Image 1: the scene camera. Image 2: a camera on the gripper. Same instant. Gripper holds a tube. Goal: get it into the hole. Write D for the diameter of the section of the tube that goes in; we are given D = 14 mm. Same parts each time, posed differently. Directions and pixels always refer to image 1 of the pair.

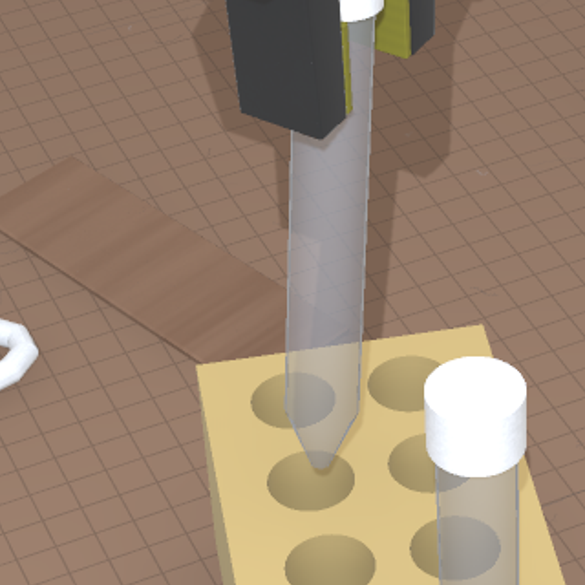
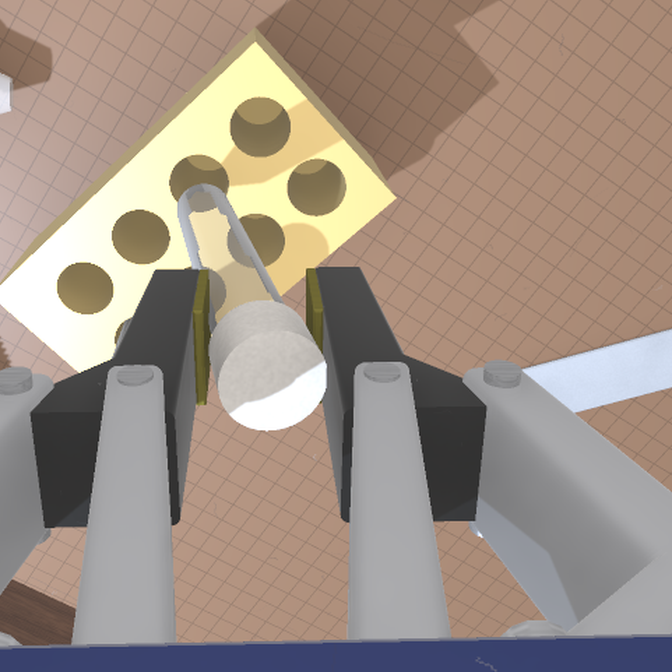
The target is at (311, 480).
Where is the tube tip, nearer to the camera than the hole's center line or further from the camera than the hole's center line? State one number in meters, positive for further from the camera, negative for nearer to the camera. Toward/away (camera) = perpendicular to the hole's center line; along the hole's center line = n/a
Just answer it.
-0.0014
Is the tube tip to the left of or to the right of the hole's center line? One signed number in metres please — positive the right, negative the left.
+0.0020
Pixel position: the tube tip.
(320, 463)
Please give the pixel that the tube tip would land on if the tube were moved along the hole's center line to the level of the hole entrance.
(321, 484)
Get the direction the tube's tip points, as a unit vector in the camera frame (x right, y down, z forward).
[-0.03, 0.86, 0.51]

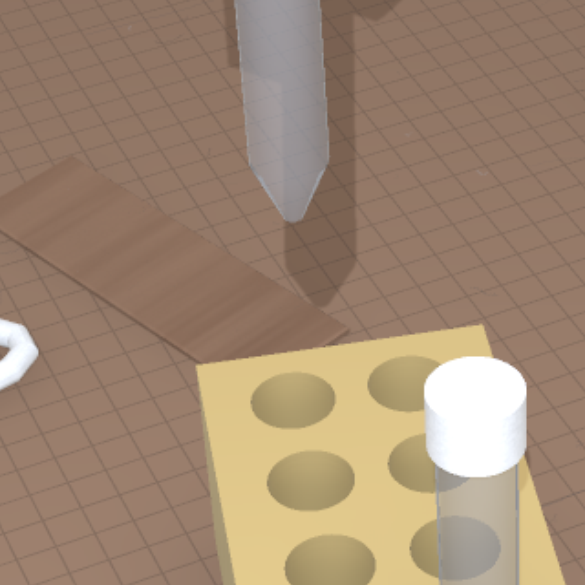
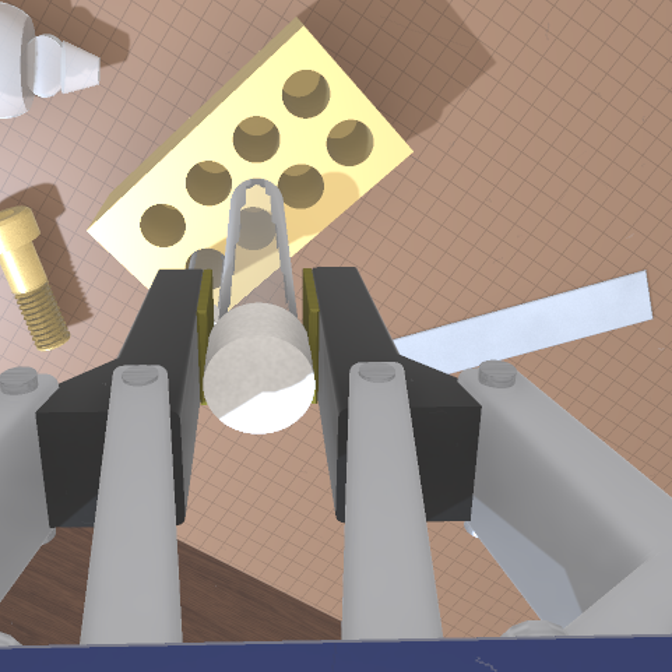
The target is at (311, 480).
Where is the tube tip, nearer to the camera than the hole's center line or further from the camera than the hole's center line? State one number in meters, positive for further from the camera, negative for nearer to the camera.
-0.0005
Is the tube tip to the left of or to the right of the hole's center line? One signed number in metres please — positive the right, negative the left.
+0.0005
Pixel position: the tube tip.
(293, 215)
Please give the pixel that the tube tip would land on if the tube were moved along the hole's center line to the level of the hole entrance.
(313, 481)
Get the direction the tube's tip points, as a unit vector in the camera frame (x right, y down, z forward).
[0.04, 0.77, 0.64]

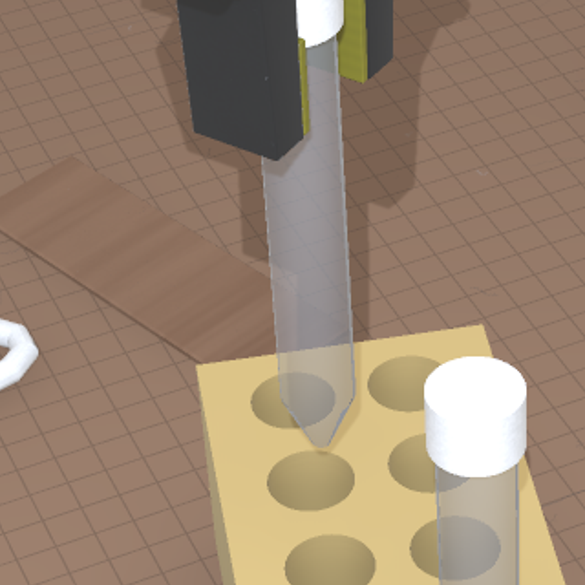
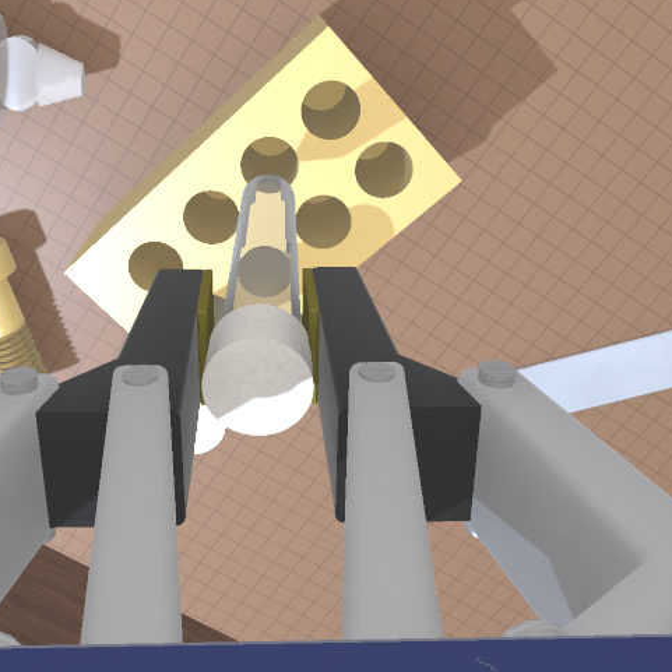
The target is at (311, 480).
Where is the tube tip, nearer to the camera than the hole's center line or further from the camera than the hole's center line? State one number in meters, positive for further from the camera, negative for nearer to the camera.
-0.0019
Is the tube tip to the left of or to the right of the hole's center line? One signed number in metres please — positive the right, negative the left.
+0.0025
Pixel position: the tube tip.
(321, 441)
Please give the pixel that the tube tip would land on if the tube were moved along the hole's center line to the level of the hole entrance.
(324, 486)
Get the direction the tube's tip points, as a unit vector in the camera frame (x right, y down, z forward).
[0.04, 0.76, 0.65]

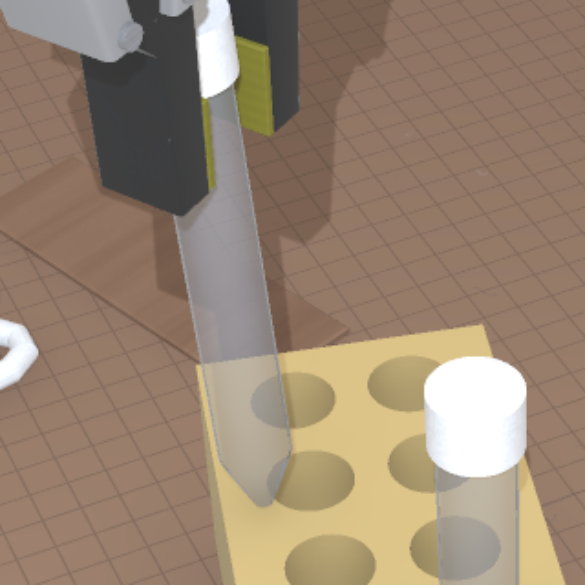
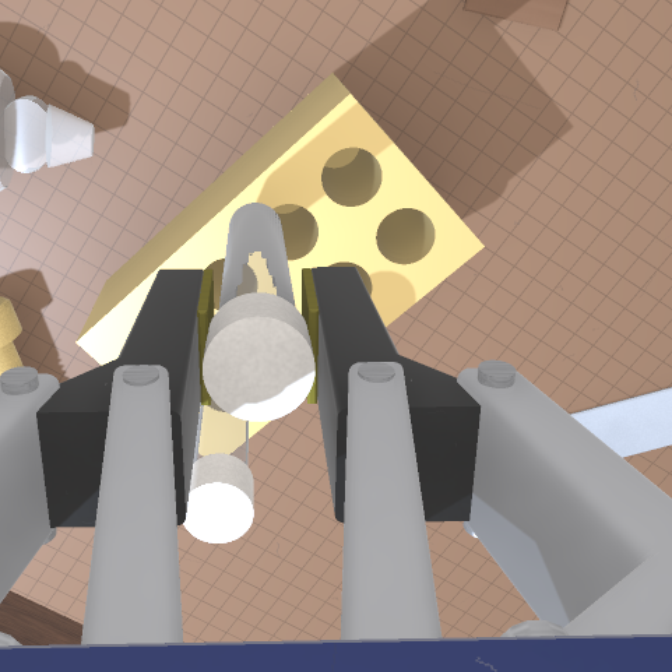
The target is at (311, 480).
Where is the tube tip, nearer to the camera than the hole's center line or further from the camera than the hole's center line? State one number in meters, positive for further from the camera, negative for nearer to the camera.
-0.0049
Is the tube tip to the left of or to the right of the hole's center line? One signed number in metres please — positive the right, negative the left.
-0.0093
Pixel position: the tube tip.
(263, 501)
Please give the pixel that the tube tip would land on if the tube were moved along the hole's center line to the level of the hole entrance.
(264, 502)
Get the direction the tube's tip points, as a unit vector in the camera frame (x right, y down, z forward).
[0.11, 0.80, 0.60]

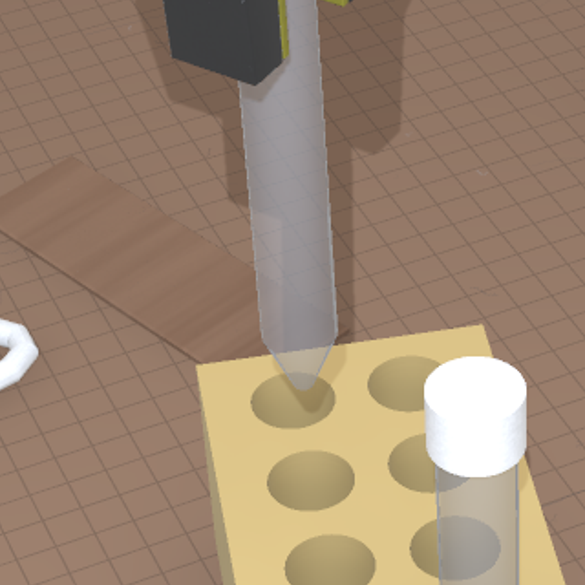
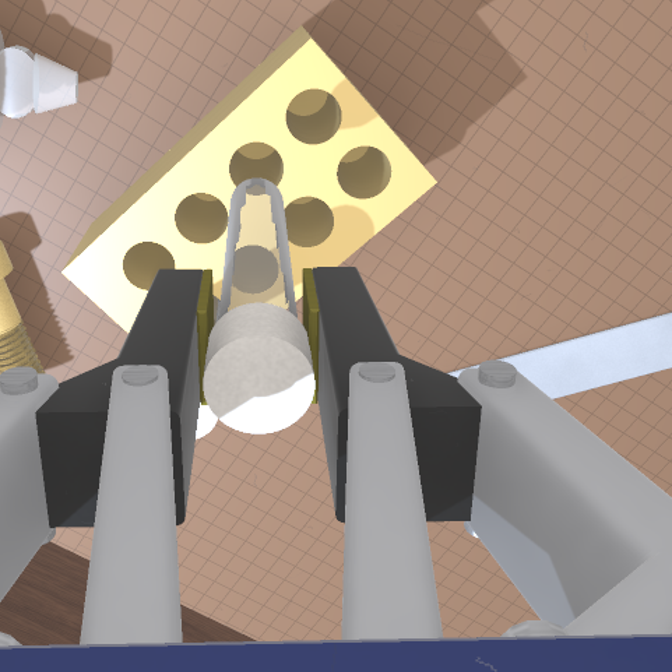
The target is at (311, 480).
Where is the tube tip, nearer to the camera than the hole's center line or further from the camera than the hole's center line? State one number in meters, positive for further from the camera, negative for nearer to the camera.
0.0000
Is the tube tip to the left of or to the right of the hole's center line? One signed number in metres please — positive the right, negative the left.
0.0000
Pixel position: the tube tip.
(303, 384)
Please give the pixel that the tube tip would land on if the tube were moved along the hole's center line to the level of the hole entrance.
(311, 480)
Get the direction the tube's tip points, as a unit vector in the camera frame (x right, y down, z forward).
[0.05, 0.77, 0.64]
